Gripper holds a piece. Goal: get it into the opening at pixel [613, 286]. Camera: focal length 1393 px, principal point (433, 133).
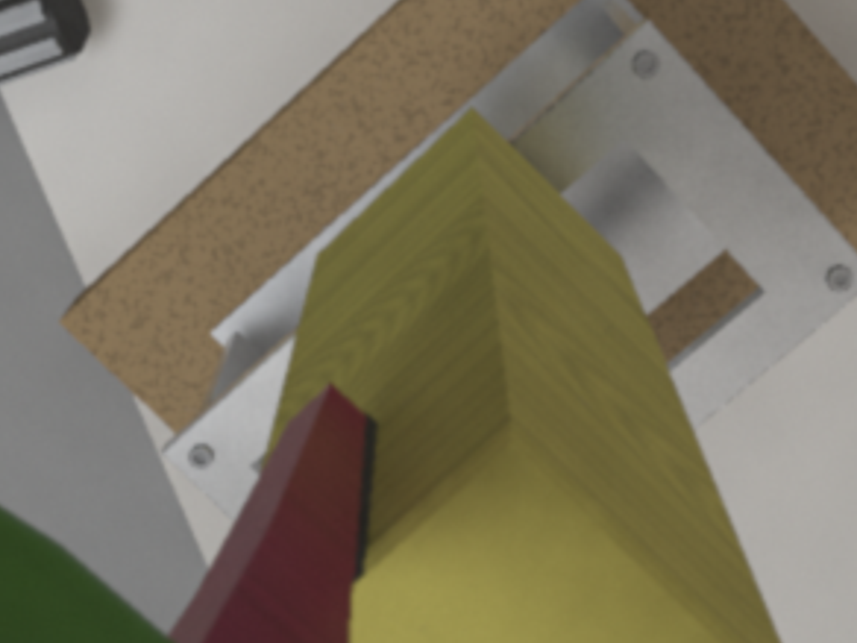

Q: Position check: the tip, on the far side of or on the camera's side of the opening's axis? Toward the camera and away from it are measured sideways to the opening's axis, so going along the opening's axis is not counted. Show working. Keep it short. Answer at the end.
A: Tip at (469, 253), opening at (613, 286)
Gap along the axis ≈ 3.6 mm
Pushed straight in, it lands at (468, 247)
Its miss has a component of 70.3 px towards the camera
Scale that way ≈ 5.18 px/mm
Offset = 70.3 / 5.18 = 13.6 mm
Final answer: camera's side

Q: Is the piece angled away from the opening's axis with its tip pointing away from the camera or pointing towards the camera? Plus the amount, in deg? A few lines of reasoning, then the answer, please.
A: Tip at (469, 253)
50 mm back along its center line: (477, 362)
If it were straight, that would be at (477, 362)
The difference has a component of 0.0 px towards the camera
At about 6.45 px/mm, that's 0.0 / 6.45 = 0.0 mm
Its rear end leans asin(0.0 / 50) = 0° that way
Final answer: 0°

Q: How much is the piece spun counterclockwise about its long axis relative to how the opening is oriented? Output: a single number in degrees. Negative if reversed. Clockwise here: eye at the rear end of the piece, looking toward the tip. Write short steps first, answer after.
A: Across its tip, its midline runs from (397, 320) to (542, 185)
Matched to the opening, that would run from (395, 318) to (544, 187)
So it's rolled about 2° counterclockwise
Final answer: +2
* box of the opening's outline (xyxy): [461, 138, 766, 427]
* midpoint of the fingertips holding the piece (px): (484, 559)
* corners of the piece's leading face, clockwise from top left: (326, 252), (471, 113), (612, 254), (467, 386)
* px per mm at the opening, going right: 5.5
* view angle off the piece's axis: 18°
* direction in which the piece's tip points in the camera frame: [0.00, -0.23, 0.97]
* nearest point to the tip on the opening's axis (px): (616, 293)
